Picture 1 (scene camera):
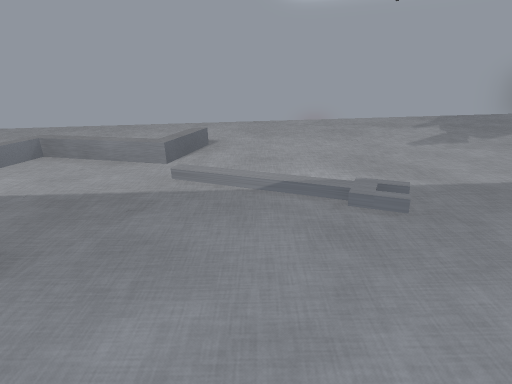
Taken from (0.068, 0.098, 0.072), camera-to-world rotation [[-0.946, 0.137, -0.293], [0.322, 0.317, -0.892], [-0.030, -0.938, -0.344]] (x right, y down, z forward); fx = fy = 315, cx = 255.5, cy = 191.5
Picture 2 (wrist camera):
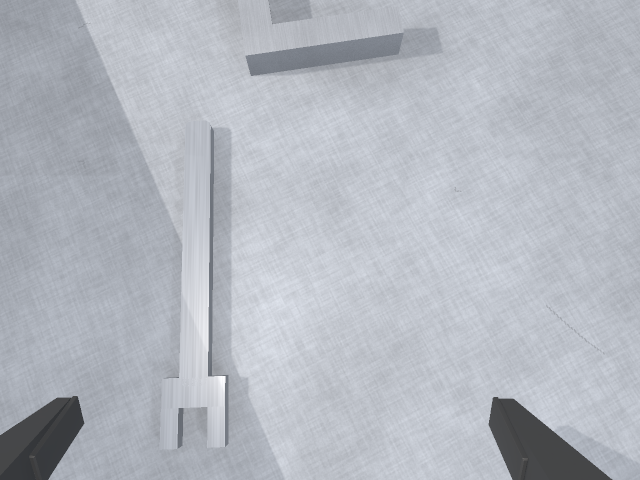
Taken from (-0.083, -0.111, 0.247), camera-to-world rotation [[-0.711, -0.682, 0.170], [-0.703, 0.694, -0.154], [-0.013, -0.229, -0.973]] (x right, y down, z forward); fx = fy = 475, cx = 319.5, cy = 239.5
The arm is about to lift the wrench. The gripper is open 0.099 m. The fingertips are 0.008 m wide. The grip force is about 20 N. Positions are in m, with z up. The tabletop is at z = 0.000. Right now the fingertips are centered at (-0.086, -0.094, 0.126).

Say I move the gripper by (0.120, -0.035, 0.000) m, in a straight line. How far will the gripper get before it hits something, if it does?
All the way
